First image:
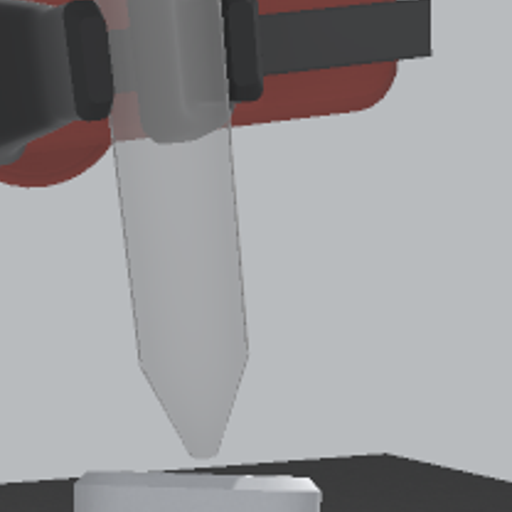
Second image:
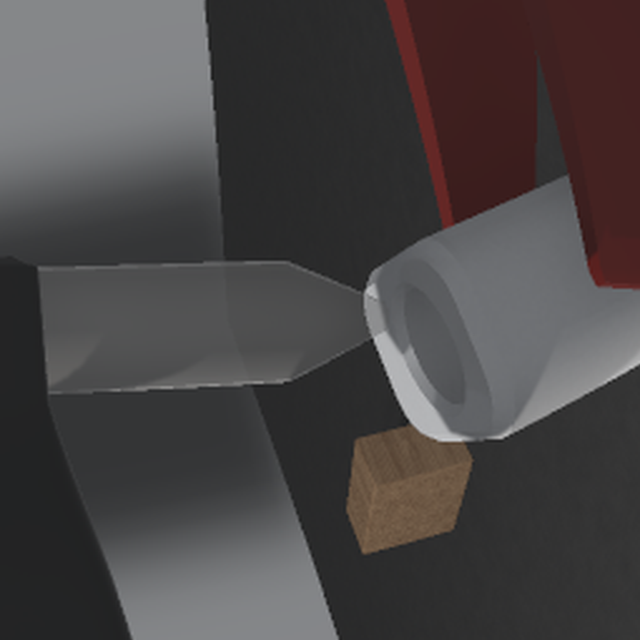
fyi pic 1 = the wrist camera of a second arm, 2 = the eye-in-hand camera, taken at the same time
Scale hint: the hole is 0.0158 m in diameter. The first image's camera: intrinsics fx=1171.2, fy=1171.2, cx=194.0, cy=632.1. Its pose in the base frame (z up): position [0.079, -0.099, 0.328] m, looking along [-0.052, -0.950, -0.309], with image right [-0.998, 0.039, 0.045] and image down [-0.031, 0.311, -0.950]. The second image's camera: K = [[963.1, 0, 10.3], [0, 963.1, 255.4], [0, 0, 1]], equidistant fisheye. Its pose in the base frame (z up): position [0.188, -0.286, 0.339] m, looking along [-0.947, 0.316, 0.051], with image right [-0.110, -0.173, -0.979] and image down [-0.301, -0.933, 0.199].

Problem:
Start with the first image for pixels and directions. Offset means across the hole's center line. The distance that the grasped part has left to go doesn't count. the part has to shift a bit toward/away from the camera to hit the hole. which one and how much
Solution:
away, 6.4 mm
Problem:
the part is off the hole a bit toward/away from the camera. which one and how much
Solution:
toward, 6.4 mm
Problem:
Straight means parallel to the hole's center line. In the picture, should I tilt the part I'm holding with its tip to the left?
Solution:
Yes
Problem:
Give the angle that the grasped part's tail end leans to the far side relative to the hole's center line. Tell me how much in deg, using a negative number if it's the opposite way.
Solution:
-18
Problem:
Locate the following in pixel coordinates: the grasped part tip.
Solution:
x=203, y=455
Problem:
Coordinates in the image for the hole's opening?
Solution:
x=184, y=473
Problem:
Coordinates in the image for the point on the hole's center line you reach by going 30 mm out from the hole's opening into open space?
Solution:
x=191, y=262
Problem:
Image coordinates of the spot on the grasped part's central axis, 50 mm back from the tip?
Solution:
x=164, y=63
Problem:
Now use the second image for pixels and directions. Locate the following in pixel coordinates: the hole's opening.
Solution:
x=427, y=350
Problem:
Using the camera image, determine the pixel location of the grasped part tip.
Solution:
x=382, y=316
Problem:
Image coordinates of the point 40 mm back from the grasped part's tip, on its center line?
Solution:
x=73, y=329
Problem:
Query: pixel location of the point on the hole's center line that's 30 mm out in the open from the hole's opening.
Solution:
x=211, y=444
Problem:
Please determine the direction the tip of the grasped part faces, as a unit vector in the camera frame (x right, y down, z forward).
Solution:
[1.00, -0.03, 0.05]
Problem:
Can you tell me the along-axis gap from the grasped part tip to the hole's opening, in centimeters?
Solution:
0.27 cm
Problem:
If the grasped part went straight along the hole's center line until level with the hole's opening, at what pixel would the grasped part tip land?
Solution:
x=400, y=308
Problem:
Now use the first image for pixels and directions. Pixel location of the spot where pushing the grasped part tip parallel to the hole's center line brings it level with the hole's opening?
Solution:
x=203, y=474
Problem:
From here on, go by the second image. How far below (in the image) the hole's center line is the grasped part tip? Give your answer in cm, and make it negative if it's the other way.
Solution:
-0.63
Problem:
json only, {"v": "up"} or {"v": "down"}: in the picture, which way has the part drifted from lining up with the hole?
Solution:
{"v": "up"}
